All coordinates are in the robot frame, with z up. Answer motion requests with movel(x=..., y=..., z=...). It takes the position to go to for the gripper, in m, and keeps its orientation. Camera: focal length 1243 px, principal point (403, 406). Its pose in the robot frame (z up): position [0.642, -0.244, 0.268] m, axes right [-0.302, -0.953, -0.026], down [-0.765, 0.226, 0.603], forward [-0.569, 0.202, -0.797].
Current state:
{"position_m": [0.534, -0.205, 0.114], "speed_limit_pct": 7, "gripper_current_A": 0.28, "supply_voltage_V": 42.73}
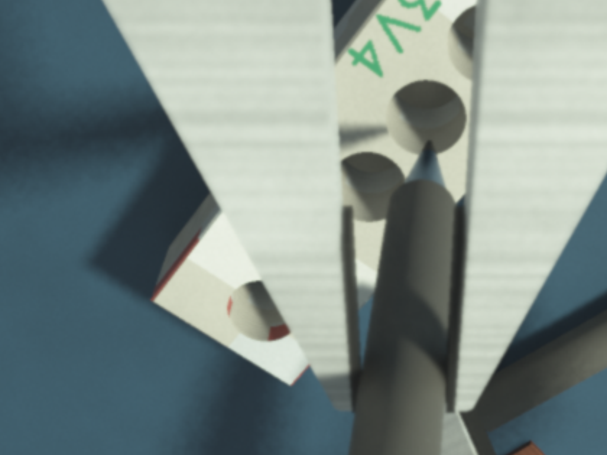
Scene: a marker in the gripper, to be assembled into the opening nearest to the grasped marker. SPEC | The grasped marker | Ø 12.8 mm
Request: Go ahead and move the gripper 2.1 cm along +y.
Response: movel(x=0.534, y=-0.184, z=0.114)
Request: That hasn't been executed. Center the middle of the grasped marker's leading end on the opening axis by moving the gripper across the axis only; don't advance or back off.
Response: movel(x=0.535, y=-0.204, z=0.114)
